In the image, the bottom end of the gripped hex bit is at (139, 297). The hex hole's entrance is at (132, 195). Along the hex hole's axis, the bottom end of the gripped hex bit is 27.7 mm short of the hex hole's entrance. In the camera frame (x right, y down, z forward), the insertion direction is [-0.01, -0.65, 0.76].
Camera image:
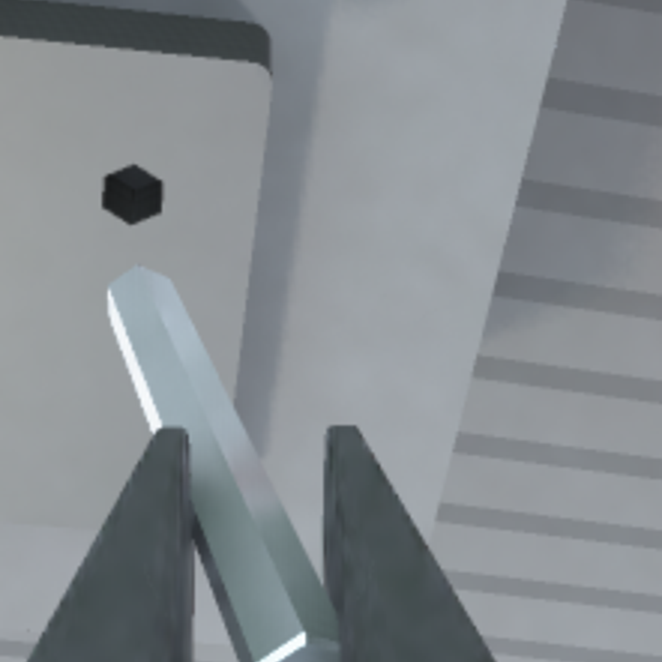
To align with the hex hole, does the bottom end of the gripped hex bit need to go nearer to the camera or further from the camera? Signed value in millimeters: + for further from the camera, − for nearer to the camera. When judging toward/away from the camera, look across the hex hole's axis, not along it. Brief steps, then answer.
Tip at (139, 297), hex hole at (132, 195)
Gap along the axis ≈ 27.7 mm
Pushed straight in, it lands at (151, 175)
Its miss has a component of 21.7 px nearer to the camera
Scale that way ≈ 7.27 px/mm
Offset = 21.7 / 7.27 = 3.0 mm
=> 3.0
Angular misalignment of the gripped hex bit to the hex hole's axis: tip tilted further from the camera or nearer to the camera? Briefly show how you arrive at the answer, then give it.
Tip at (139, 297)
50 mm back along its center line: (240, 529)
If it were straight, that would be at (105, 628)
The difference has a component of 94.4 px nearer to the camera
At about 9.02 px/mm, that's 94.4 / 9.02 = 10.5 mm
Its tail end leans asin(10.5 / 50) = 12° that way, so its tip points further from the camera
=> further
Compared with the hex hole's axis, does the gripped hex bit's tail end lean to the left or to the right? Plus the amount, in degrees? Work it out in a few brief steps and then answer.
Tip at (139, 297)
50 mm back along its center line: (240, 529)
If it were straight, that would be at (105, 628)
The difference has a component of 119.5 px to the right
At about 12.45 px/mm, that's 119.5 / 12.45 = 9.6 mm
Its tail end leans asin(9.6 / 50) = 11° that way, so its tip points to the left
=> right, 11 degrees
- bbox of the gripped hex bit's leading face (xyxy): [111, 269, 166, 324]
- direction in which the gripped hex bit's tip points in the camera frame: [-0.23, -0.49, 0.84]
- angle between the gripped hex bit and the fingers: 17 degrees
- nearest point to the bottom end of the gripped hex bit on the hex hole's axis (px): (117, 317)
